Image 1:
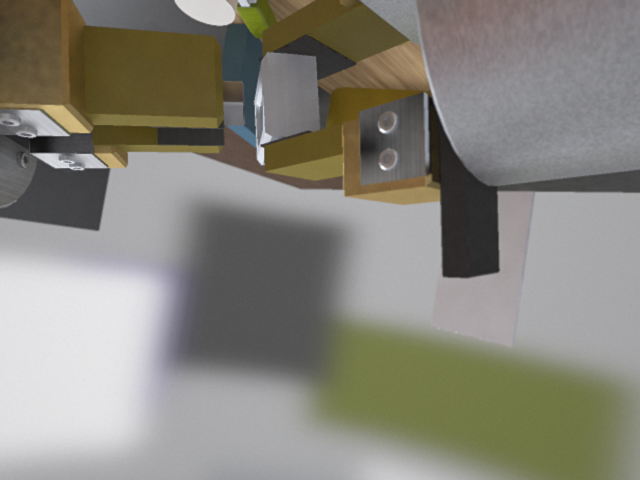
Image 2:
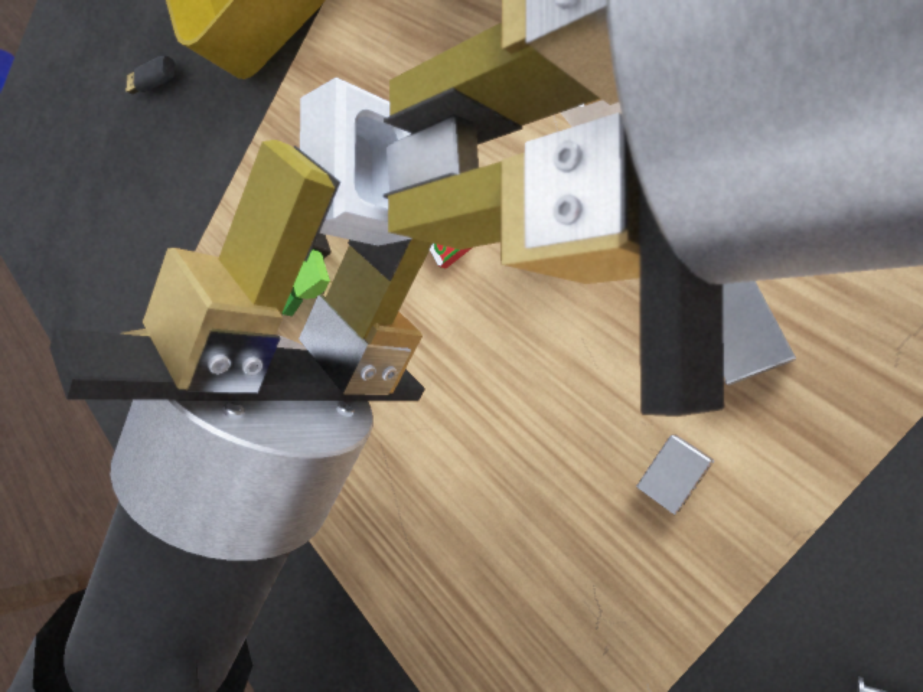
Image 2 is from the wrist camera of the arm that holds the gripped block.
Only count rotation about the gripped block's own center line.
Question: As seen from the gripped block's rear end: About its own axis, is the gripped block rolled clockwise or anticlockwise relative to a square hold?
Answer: Anticlockwise
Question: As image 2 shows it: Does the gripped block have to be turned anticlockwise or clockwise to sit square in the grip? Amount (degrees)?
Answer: 4° clockwise
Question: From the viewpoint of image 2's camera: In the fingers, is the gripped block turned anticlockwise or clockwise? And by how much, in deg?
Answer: 4° anticlockwise
